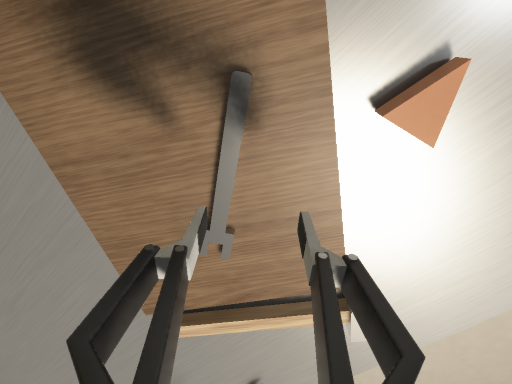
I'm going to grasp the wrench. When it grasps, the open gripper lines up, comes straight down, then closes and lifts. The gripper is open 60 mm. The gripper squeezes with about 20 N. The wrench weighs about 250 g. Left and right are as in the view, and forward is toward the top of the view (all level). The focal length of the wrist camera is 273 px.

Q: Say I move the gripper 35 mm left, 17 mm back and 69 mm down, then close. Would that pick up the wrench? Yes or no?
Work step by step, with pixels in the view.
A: Open fingertips: [184, 187] and [250, 190]
Their height above the table: 14 mm
Way in: clear.
Between the pads: nothing. They close 5 mm short of it.
Answer: No

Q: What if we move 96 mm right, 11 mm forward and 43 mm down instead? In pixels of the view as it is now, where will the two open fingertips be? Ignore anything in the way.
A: [340, 174] and [418, 178]

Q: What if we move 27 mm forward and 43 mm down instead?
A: [214, 153] and [294, 157]

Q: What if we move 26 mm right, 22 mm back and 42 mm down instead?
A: [249, 209] and [321, 212]

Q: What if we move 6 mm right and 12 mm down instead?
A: [218, 206] and [305, 211]

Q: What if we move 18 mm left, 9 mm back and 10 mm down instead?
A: [184, 218] and [269, 222]

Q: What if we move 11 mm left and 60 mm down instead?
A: [206, 175] and [277, 179]

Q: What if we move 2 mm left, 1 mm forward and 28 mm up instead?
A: [195, 243] and [301, 248]

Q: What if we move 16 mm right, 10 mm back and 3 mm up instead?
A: [232, 231] and [322, 235]
